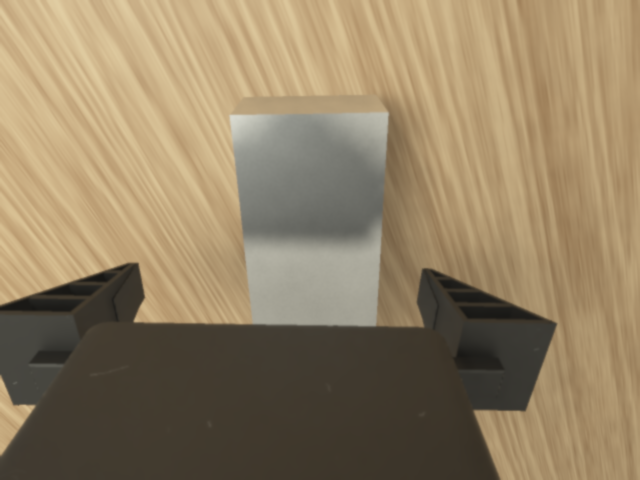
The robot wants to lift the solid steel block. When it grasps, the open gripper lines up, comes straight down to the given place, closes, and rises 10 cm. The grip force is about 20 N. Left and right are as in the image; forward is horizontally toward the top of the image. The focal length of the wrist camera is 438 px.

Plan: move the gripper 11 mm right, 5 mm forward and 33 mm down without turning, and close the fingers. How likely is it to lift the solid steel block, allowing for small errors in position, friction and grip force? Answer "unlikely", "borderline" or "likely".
likely

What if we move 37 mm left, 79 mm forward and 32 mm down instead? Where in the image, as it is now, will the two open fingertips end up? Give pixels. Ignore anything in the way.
(21, 36) and (317, 46)

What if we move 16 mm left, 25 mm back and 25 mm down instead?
(135, 296) and (364, 300)

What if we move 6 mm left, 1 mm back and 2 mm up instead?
(124, 286) and (403, 291)

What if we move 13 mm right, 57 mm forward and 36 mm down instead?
(182, 101) and (449, 109)

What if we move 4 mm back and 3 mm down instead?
(147, 283) and (416, 288)

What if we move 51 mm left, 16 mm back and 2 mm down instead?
(20, 313) and (284, 318)

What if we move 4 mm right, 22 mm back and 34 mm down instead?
(186, 279) and (407, 284)
